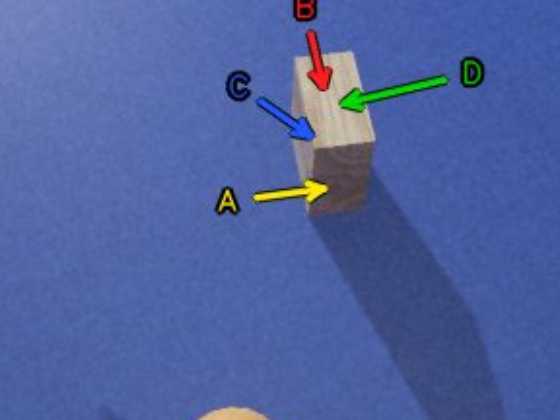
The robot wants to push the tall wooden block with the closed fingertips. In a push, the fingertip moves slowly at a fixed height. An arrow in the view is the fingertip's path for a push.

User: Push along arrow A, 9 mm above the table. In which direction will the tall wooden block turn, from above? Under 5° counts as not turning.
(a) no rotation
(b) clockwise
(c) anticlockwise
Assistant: c

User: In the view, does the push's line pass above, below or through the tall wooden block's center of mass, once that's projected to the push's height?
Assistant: Below it

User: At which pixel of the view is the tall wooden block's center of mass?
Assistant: (329, 135)

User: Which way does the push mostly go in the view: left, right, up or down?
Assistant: right

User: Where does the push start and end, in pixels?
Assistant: From (256, 197) to (323, 188)
